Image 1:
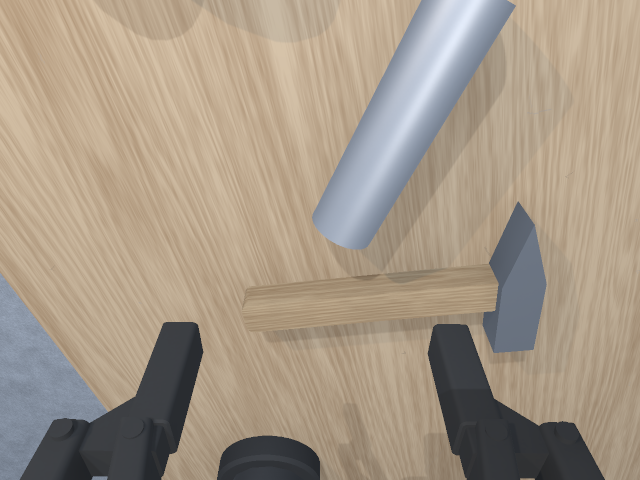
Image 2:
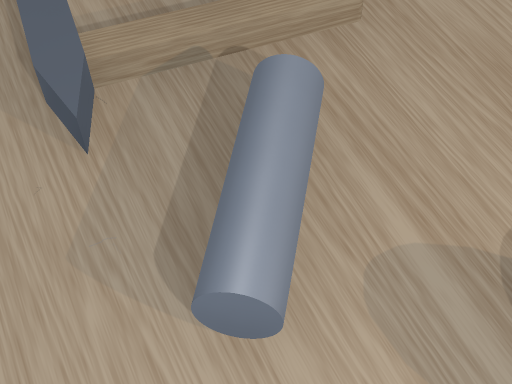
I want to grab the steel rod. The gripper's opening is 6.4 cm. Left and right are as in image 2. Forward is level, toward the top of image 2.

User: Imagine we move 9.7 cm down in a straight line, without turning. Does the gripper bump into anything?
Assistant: No.
